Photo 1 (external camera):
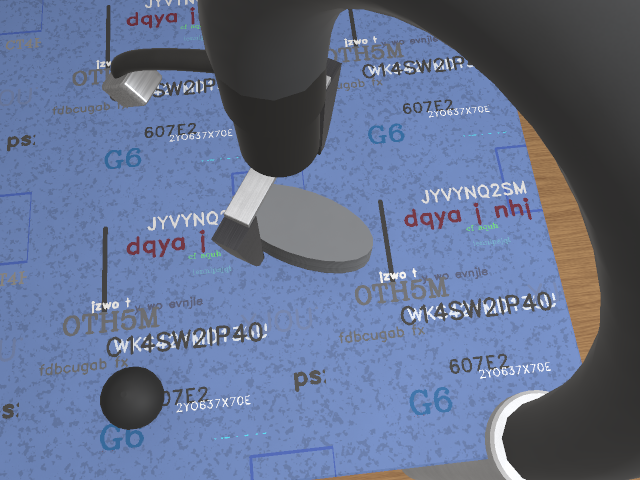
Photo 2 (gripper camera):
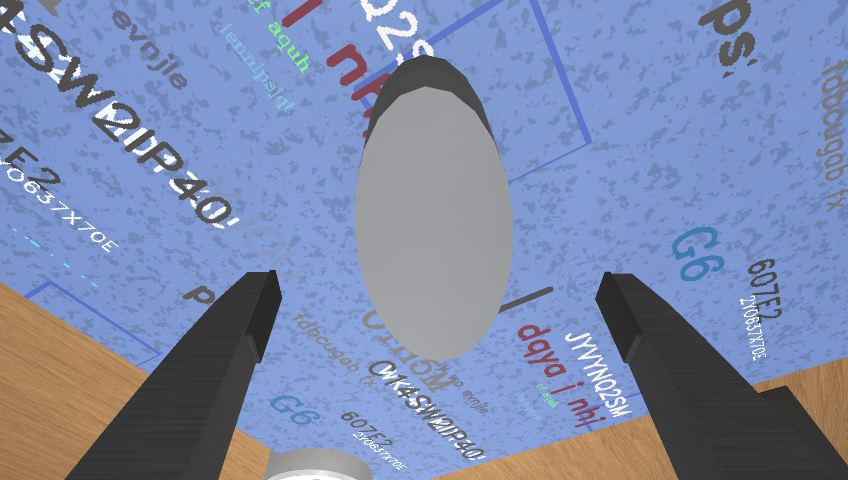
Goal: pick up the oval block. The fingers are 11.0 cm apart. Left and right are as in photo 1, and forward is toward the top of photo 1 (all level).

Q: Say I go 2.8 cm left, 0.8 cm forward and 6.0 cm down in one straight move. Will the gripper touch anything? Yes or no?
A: No
